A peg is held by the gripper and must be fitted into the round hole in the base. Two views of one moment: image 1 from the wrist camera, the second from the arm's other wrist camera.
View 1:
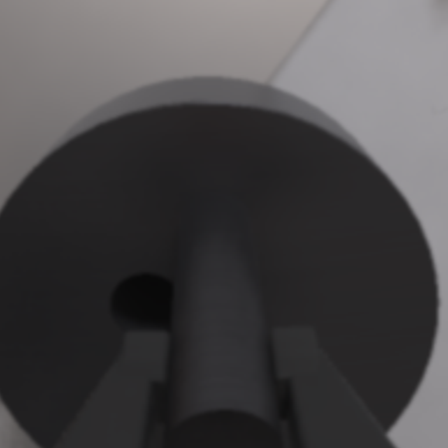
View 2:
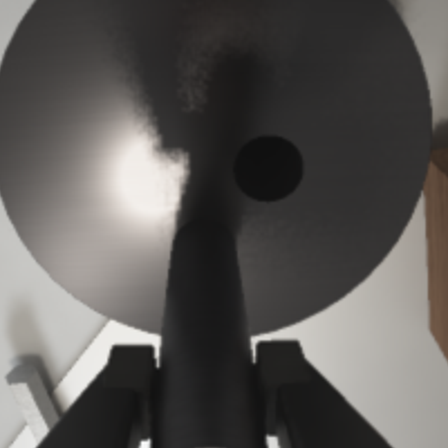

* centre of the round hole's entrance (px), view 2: (268, 169)
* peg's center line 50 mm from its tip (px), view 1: (218, 313)
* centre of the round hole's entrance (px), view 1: (147, 306)
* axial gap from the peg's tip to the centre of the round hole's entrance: 1.1 mm
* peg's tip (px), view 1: (215, 224)

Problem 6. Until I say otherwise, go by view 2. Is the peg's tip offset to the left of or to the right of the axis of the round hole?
left

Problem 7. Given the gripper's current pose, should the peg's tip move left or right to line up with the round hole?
right

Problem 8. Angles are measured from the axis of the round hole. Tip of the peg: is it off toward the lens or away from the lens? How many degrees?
Away from the lens, 6°
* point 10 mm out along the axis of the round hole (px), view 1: (144, 320)
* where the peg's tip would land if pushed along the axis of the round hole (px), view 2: (203, 247)
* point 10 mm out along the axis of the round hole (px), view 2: (273, 181)
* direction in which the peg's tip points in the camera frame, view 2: [-0.07, -0.31, 0.95]
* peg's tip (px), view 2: (203, 249)

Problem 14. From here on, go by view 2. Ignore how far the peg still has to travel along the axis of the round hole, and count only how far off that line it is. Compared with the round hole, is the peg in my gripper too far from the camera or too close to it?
It's too far from the camera.
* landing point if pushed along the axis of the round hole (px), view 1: (215, 223)
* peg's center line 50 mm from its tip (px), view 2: (205, 332)

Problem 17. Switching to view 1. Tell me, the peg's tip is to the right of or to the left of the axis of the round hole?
right

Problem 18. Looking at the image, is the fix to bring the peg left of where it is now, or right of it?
The fix is to bring it left.
